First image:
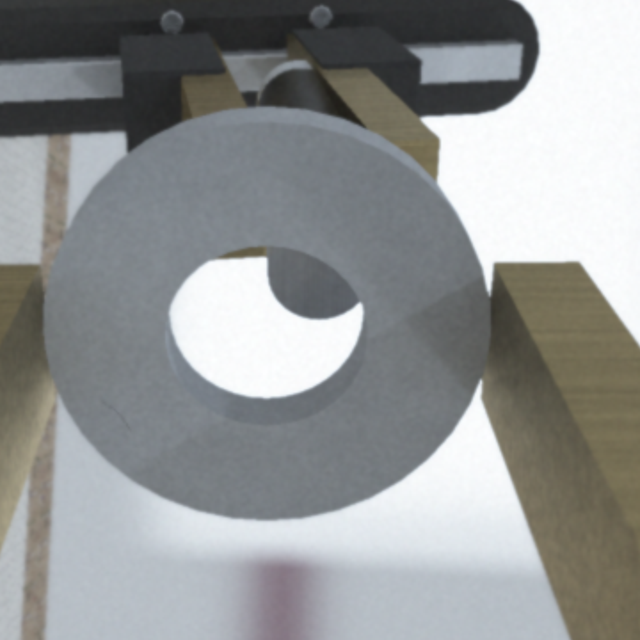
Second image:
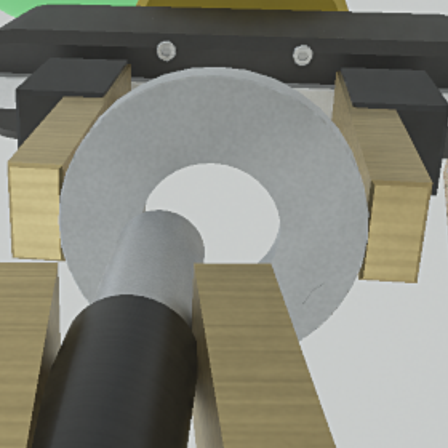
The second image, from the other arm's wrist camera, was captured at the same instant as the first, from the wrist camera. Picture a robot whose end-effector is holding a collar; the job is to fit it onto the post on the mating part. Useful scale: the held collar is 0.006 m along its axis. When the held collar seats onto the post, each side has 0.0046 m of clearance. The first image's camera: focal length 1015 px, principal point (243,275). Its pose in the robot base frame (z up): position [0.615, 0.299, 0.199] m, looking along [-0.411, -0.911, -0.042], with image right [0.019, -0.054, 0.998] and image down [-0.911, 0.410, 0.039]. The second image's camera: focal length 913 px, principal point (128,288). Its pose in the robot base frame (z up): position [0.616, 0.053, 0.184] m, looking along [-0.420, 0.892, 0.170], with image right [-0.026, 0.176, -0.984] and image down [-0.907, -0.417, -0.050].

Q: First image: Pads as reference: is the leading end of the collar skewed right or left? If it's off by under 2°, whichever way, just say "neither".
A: neither
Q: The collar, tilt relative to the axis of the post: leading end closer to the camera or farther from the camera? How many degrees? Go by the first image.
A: 0°
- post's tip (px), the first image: (319,273)
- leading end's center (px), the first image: (266,314)
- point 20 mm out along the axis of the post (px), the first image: (329,347)
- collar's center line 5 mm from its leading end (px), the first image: (266,333)
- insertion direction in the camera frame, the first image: [0.02, -0.41, 0.91]
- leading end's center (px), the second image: (209,230)
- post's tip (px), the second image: (160,251)
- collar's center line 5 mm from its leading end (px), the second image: (211,219)
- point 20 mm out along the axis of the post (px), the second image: (172,207)
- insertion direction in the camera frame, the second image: [-0.14, 0.42, -0.90]
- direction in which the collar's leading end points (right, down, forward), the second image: [-0.14, 0.42, -0.90]
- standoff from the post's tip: 10.9 mm
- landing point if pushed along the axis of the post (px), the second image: (205,256)
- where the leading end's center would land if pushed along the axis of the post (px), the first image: (265,276)
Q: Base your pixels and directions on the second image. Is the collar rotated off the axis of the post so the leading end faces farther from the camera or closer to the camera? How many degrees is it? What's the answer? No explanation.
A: 0°
